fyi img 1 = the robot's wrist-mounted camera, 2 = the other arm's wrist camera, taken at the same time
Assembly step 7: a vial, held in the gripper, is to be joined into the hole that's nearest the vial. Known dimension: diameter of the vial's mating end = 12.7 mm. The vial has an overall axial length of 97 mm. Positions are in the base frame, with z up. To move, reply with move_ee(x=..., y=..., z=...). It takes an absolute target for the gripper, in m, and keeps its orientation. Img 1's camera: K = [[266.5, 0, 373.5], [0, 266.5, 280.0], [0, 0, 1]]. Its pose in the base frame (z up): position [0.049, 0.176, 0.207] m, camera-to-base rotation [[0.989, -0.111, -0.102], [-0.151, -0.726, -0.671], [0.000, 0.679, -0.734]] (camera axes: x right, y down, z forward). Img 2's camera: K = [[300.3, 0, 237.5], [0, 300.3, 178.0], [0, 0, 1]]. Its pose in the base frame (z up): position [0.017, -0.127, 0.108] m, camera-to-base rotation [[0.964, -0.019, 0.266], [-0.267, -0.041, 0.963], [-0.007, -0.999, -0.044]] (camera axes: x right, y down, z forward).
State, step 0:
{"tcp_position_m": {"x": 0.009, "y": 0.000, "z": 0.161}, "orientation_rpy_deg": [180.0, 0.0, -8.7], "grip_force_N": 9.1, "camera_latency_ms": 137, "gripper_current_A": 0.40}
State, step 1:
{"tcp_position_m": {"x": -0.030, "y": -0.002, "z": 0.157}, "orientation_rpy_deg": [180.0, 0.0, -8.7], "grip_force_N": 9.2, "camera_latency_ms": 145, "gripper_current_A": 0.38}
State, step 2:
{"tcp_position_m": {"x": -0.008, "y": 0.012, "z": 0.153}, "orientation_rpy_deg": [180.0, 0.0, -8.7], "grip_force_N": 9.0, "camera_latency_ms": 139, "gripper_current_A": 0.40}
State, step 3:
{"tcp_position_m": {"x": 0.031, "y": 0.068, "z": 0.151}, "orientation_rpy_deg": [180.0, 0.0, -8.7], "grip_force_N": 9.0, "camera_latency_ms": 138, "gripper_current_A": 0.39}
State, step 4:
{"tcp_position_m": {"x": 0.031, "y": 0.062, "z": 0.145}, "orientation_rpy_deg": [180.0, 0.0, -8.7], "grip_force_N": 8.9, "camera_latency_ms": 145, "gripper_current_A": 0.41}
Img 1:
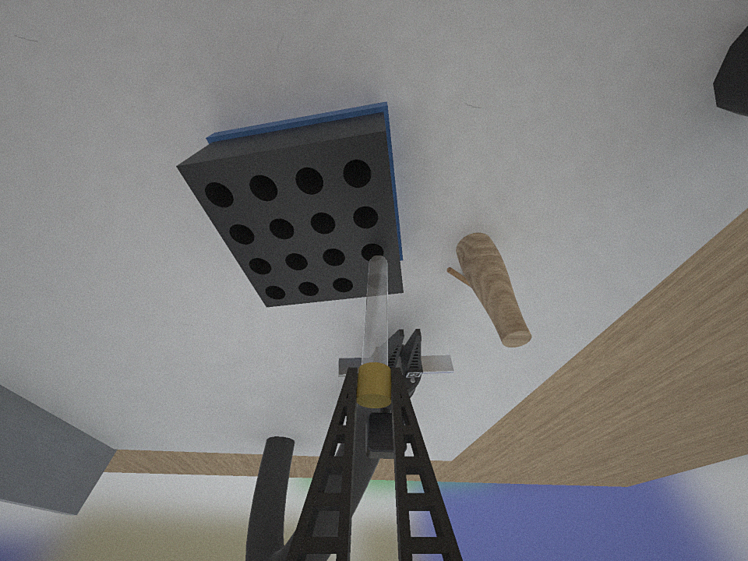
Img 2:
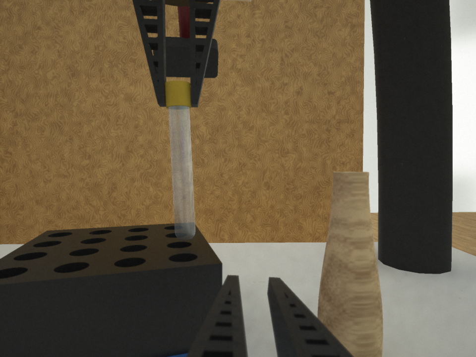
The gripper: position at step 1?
{"x": -0.030, "y": -0.002, "z": 0.157}
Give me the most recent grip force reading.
8.9 N
